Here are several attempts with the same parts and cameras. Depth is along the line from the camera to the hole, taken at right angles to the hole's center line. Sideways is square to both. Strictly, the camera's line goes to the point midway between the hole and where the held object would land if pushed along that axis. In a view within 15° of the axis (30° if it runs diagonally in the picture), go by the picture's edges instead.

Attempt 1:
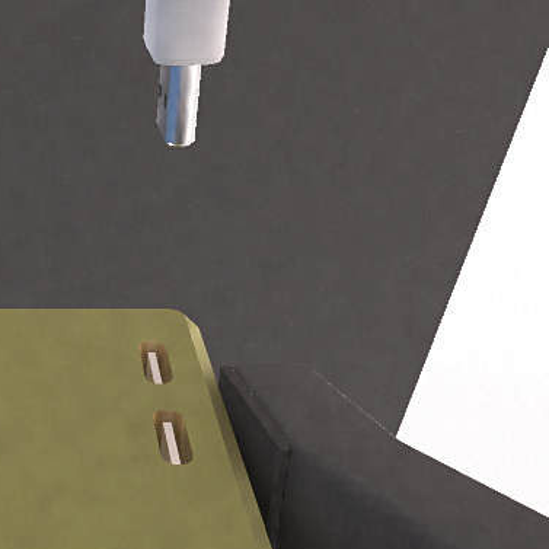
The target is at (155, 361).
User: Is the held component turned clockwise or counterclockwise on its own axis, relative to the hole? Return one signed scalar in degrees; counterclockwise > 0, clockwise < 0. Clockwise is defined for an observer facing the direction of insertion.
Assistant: 0
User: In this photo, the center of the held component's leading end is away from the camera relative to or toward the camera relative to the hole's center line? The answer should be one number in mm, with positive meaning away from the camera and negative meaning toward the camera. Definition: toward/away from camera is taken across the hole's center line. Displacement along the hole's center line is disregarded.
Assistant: 0.0
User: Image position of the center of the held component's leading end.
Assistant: (174, 133)
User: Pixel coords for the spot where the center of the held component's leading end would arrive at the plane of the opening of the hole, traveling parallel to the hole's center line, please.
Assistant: (155, 361)

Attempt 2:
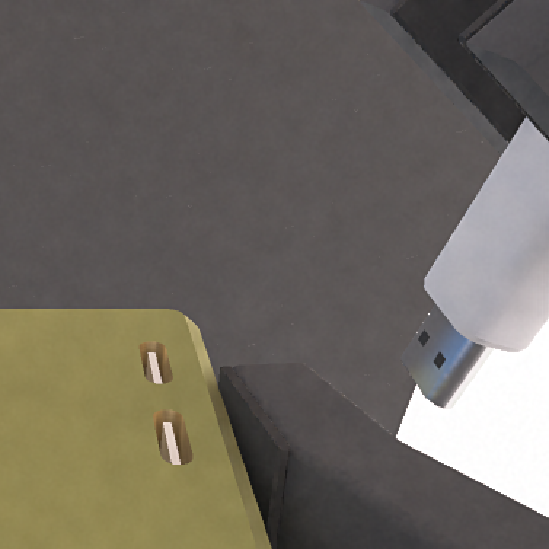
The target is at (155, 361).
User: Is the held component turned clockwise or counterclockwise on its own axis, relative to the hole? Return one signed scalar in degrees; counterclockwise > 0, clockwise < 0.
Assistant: 0
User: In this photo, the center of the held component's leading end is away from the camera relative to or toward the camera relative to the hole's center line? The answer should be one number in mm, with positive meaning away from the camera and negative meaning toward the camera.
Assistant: -2.7
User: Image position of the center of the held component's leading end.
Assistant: (424, 383)
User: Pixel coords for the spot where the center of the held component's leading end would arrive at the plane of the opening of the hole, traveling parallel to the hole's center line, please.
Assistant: (416, 416)

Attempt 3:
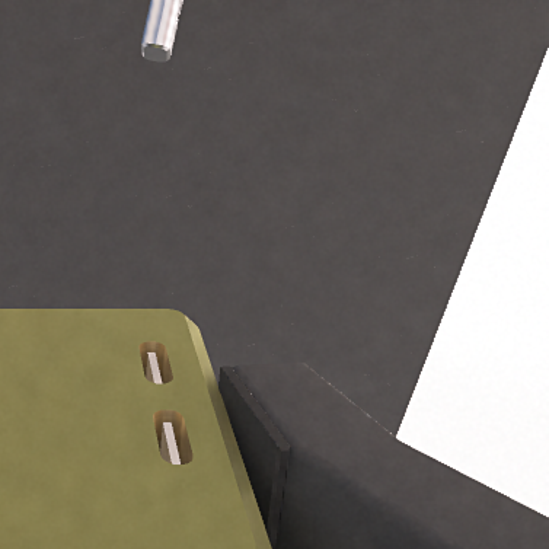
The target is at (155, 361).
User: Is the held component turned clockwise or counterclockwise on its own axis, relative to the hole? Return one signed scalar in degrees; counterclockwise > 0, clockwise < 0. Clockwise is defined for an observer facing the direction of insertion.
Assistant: -10
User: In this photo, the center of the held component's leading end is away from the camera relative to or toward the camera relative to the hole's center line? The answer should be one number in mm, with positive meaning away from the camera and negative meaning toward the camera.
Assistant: 2.3
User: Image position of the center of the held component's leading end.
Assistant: (155, 54)
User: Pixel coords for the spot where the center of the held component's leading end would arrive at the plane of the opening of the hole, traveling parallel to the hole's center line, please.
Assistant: (134, 349)

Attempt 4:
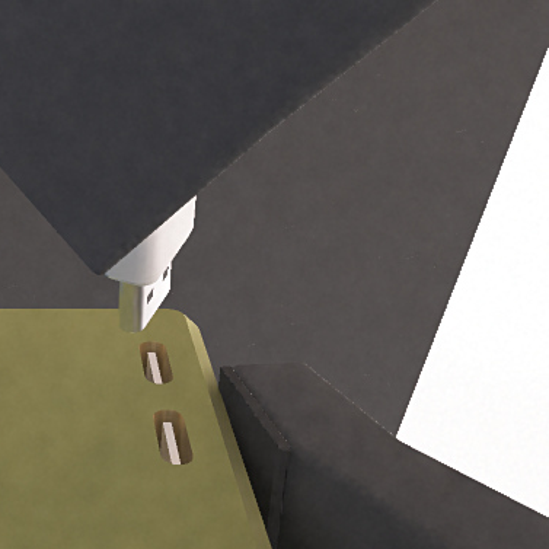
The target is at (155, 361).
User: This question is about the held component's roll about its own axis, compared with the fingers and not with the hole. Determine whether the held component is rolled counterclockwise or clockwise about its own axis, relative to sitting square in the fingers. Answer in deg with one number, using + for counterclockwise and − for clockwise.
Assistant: 0
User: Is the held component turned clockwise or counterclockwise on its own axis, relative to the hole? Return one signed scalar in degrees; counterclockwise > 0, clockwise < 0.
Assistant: -28
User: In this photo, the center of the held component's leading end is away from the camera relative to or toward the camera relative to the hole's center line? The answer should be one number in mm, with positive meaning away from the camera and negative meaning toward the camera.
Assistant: -1.4
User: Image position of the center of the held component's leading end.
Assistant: (144, 308)
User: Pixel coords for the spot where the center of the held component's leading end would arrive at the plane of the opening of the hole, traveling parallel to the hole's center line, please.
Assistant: (139, 367)

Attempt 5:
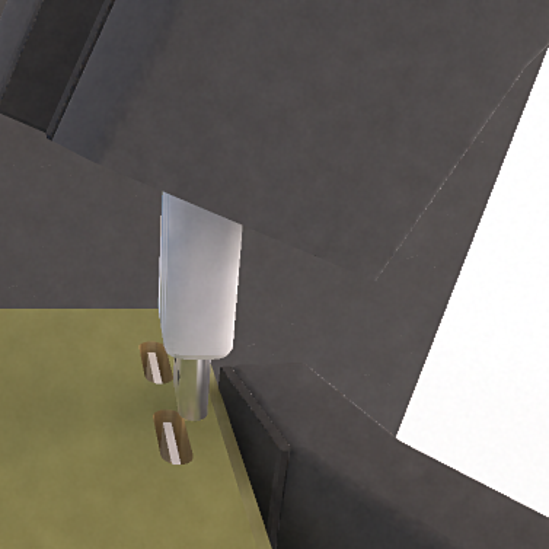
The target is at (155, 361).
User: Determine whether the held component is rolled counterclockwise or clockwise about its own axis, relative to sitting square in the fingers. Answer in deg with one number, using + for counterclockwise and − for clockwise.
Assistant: -22
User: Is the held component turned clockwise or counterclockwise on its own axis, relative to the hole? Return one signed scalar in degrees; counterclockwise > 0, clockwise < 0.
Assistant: -3
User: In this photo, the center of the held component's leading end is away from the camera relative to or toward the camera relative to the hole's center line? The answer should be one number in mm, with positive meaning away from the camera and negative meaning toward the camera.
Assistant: -8.4
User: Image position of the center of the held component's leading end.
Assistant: (189, 397)
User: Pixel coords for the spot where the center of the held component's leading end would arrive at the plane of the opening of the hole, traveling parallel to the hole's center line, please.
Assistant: (188, 409)

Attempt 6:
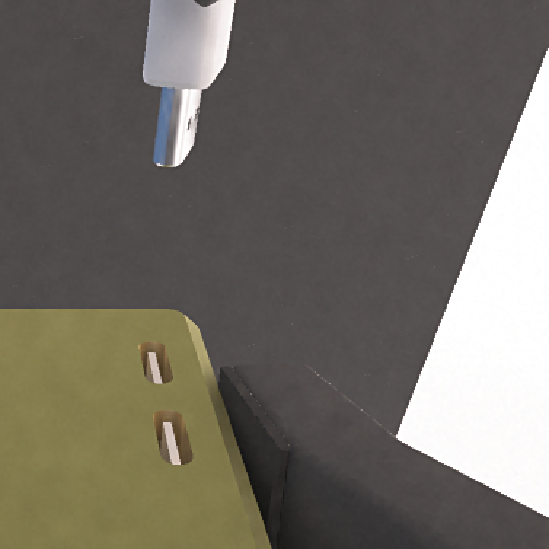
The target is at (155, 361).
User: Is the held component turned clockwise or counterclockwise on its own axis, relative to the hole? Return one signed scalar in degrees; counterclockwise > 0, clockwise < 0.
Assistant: -18
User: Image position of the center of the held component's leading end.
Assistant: (173, 154)
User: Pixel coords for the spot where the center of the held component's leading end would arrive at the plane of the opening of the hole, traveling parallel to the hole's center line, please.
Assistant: (156, 361)
